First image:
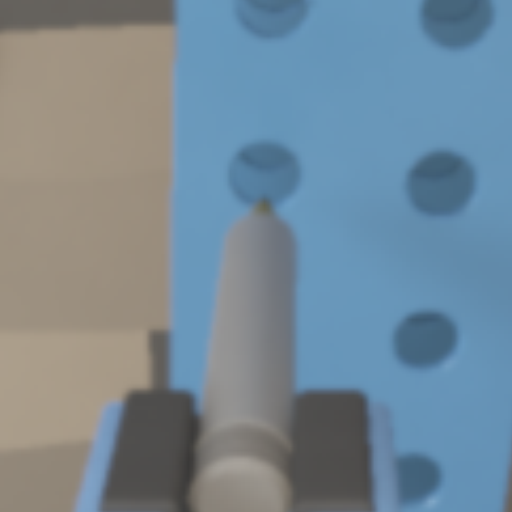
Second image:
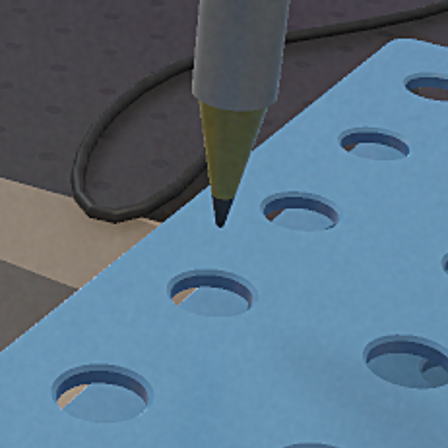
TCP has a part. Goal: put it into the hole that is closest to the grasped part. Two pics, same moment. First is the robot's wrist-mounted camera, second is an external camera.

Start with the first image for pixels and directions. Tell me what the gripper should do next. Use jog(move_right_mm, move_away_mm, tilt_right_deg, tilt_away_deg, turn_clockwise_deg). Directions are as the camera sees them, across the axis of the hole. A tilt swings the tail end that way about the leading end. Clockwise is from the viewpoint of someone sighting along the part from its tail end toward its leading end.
jog(0.0, 0.0, 0, 0, 0)
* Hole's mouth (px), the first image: (266, 176)
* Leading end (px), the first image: (264, 199)
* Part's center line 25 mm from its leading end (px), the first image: (259, 263)
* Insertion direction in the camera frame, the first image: [0.00, -0.47, 0.89]
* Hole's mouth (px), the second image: (212, 292)
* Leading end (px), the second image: (219, 225)
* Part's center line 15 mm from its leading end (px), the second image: (231, 122)
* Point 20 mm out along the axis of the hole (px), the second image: (226, 161)
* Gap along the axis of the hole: 11 mm
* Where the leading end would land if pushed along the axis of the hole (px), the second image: (212, 292)
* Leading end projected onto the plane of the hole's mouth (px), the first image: (266, 176)
